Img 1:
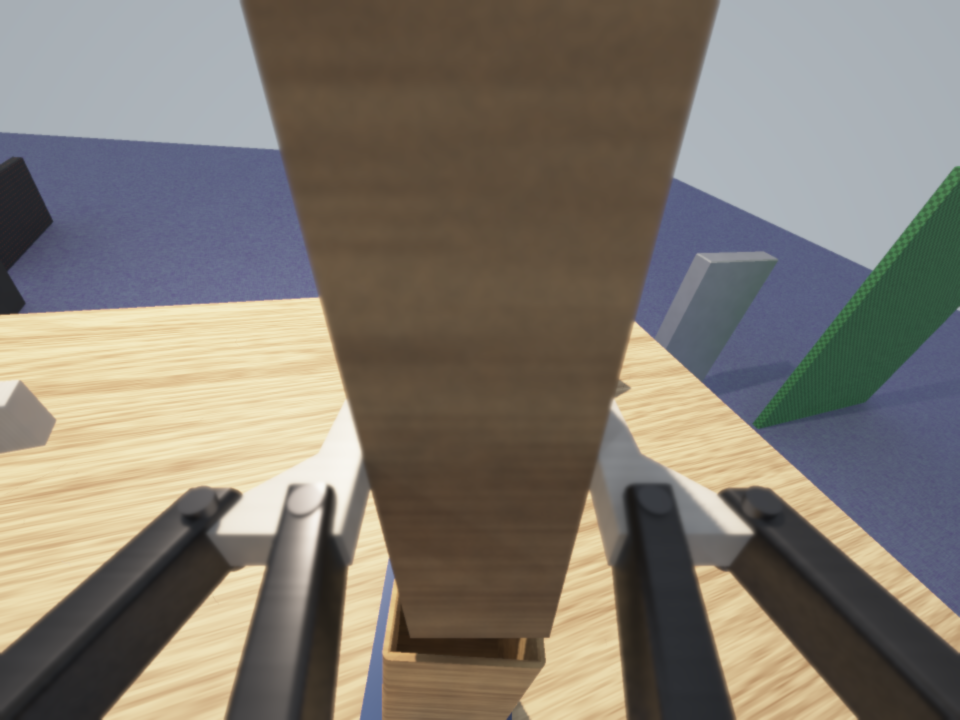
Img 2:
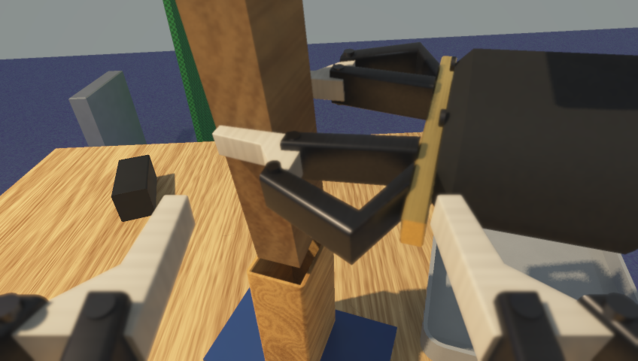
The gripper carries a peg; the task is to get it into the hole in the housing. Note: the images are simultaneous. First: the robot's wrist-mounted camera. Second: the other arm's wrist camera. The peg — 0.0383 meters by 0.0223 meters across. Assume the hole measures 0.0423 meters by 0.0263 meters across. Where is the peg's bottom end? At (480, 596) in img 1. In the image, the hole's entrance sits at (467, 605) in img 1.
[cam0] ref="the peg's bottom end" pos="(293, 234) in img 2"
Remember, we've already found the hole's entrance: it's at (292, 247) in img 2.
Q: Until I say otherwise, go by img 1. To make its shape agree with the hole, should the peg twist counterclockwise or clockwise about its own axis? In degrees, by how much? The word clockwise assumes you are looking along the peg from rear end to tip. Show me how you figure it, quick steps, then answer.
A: Across its tip, its midline runs from (419, 596) to (540, 596)
Matched to the hole, that would run from (419, 596) to (540, 597)
So it's rolled about 0°
Answer: 0°

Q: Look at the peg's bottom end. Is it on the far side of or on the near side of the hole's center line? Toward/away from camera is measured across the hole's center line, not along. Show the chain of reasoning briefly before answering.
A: Img 1: tip at (480, 596), hole at (467, 605)
Img 2: tip at (293, 234), hole at (292, 247)
Let g be the gap along the axis, d the offset away from img 1's camera, and s the offset to the right in img 1
s ≈ 2.9 mm
In img 1 it looks 3.4 mm out along the axis: 0.38 g + 0.92 d - 0.02 s = 3.4
In img 2 it looks 6.7 mm out along the axis: 0.73 g + 0.49 d + 0.48 s = 6.7
Solving: g = 6.6 mm, d = 1.0 mm
Answer: far side

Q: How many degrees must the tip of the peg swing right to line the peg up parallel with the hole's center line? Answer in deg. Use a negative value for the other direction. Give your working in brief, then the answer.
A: Tip at (480, 596)
50 mm back along its center line: (480, 498)
If it were straight, that would be at (512, 500)
The difference has a component of 31.1 px left
At about 4.49 px/mm, that's 31.1 / 4.49 = 6.9 mm
Its rear end leans asin(6.9 / 50) = 8° that way, so its tip points right
Answer: -8
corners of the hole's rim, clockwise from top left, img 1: (404, 558), (530, 567), (538, 660), (390, 651)
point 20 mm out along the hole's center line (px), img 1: (476, 575)
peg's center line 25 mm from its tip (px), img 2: (286, 200)
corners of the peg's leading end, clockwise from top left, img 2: (289, 206), (323, 213), (298, 266), (261, 257)
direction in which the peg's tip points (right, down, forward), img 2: [0.10, 0.74, 0.66]
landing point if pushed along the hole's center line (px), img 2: (294, 243)
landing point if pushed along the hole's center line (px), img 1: (476, 606)

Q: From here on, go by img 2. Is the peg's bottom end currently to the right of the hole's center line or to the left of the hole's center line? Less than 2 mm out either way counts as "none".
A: none

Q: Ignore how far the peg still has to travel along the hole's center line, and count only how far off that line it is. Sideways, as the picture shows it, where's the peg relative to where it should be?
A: Too far right
